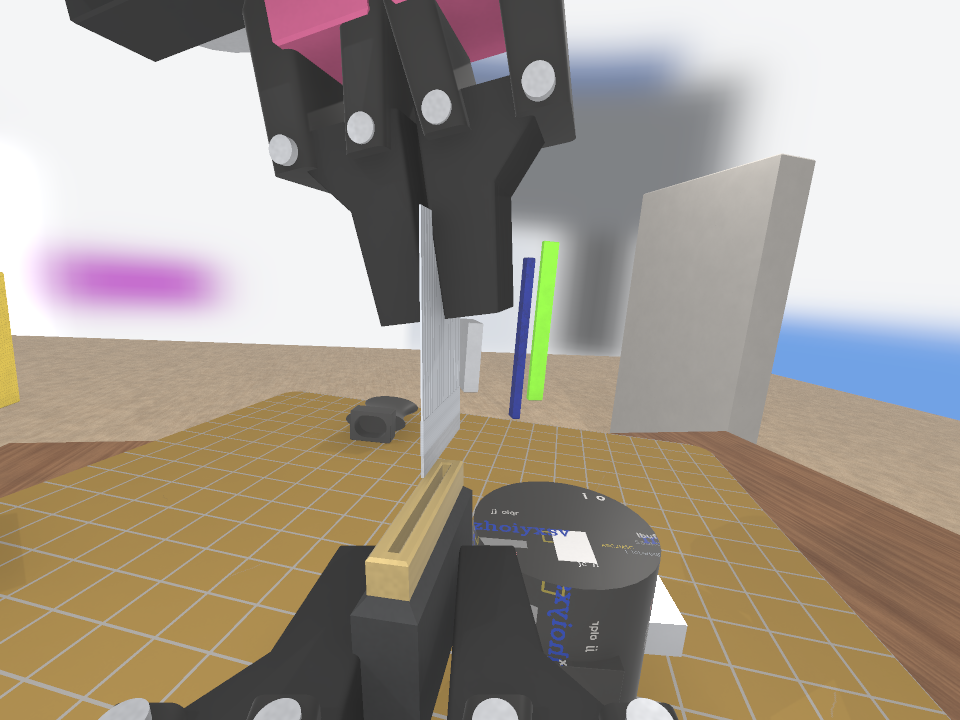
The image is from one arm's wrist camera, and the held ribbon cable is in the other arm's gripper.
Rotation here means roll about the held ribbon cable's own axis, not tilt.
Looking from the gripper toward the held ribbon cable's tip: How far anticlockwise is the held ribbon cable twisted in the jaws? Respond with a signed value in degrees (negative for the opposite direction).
4
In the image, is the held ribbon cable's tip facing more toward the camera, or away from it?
away
